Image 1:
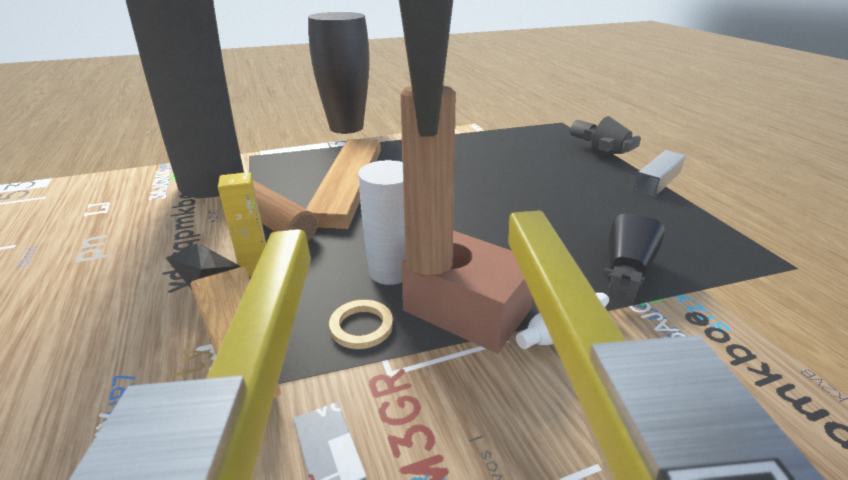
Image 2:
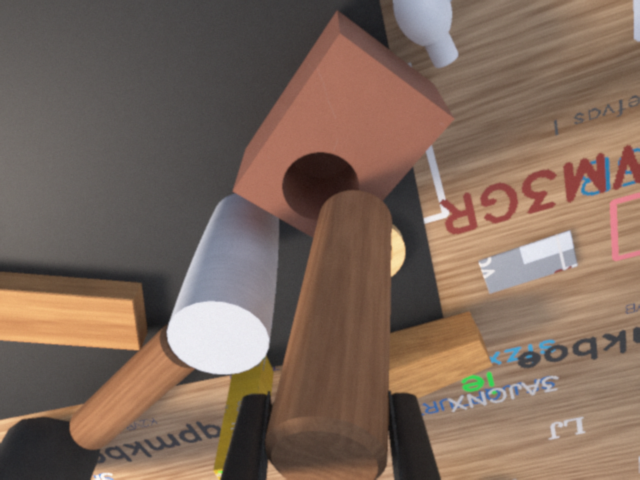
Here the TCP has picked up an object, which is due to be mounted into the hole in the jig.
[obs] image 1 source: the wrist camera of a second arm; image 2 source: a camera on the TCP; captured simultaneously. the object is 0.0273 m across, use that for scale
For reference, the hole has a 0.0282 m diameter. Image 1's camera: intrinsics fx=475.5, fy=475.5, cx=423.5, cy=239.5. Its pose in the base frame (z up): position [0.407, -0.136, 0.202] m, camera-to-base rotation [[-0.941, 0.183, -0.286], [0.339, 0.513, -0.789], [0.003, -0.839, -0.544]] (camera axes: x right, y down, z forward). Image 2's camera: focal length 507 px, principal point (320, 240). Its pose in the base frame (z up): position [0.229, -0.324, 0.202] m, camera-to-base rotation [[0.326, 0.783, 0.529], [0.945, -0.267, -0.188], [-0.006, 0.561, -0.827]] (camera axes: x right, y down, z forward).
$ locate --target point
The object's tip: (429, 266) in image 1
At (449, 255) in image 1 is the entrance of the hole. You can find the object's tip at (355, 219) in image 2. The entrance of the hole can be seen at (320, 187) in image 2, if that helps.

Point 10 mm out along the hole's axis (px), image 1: (449, 241)
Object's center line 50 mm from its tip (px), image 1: (428, 184)
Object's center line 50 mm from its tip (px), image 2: (343, 309)
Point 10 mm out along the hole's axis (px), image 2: (320, 201)
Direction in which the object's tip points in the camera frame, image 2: [0.13, -0.57, 0.82]
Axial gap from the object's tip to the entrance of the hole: 1.5 mm
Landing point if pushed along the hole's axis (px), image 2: (355, 217)
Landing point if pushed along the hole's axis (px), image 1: (429, 268)
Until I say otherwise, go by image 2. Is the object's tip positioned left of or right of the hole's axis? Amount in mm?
Right, 12.3 mm
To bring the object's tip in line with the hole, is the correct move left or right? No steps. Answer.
Left
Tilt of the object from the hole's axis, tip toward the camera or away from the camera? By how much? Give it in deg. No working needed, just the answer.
0 degrees
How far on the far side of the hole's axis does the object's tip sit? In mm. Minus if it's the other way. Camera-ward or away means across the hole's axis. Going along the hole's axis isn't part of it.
+13.4
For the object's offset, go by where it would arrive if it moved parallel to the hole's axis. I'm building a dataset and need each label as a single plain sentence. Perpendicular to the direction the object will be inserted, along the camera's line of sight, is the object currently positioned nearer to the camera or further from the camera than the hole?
It is positioned further from the camera.
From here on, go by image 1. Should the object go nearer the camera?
No
